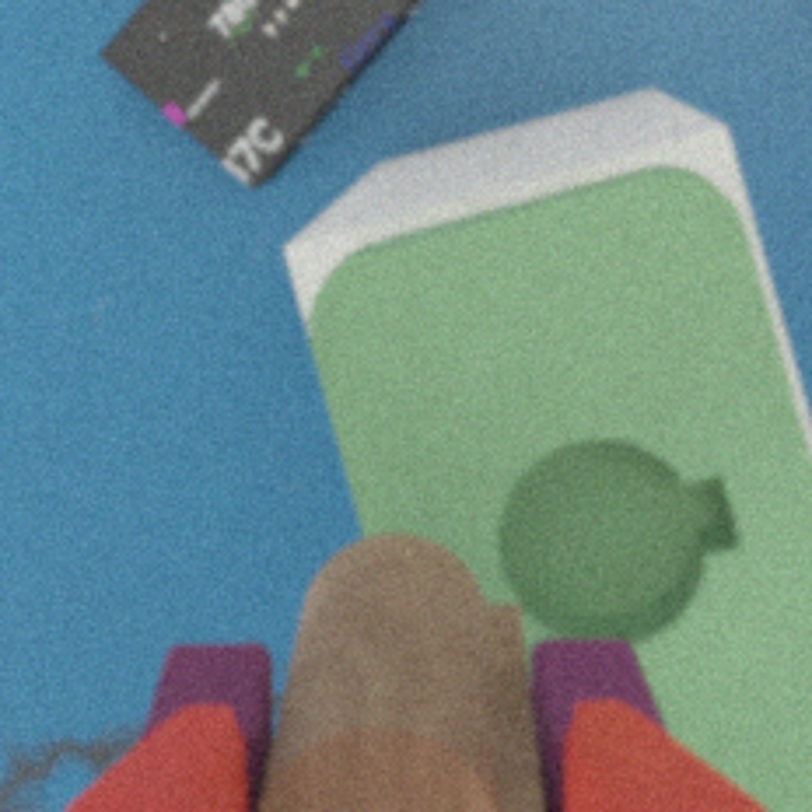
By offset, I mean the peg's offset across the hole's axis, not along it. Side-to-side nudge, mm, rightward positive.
19 mm

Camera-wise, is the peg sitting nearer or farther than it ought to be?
farther

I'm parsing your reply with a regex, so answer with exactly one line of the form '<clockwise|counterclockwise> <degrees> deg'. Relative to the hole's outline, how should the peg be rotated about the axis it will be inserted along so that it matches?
counterclockwise 15 deg

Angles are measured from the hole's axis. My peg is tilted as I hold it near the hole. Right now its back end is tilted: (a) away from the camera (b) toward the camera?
a

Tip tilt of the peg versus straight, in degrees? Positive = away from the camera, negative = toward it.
-2°

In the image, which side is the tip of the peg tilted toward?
Left

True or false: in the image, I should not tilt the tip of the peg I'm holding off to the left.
True

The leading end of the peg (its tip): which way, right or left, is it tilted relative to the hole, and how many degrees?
Left, 3°
